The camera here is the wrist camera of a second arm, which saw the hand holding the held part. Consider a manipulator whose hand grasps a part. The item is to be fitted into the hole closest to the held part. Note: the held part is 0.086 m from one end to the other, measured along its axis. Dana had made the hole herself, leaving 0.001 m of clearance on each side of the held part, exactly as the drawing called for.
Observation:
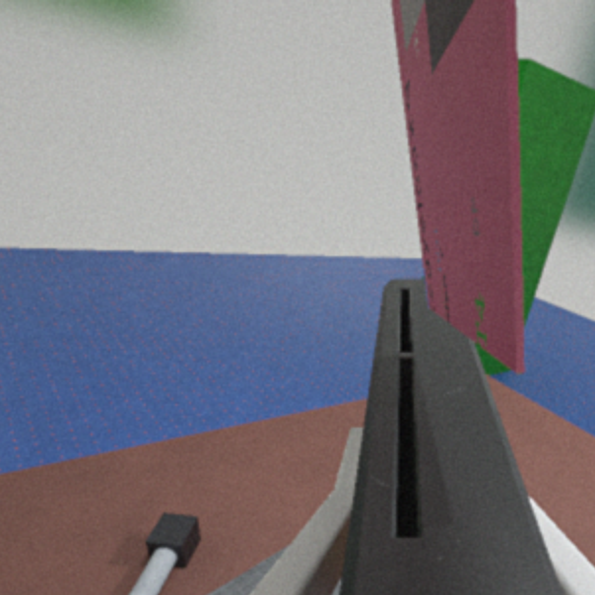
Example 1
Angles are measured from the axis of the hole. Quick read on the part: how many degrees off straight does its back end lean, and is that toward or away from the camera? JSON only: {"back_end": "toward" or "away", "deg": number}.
{"back_end": "away", "deg": 7}
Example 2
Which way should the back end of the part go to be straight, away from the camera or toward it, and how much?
Toward the camera, 7 degrees.
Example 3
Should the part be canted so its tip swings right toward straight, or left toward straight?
Left
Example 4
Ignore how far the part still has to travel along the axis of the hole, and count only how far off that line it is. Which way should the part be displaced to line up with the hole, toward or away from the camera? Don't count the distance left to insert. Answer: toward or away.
toward
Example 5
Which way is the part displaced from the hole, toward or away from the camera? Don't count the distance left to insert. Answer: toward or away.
away
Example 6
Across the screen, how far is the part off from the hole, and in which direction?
8.5 mm to the right
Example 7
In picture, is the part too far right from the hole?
Yes
